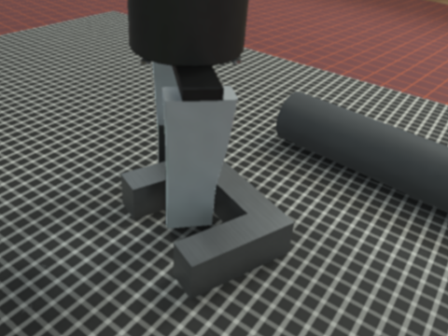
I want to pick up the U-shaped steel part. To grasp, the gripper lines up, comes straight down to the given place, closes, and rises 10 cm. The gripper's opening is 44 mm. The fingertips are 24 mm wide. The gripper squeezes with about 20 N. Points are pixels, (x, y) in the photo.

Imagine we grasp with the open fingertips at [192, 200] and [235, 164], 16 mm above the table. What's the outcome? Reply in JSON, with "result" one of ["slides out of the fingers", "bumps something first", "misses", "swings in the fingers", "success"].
{"result": "success"}
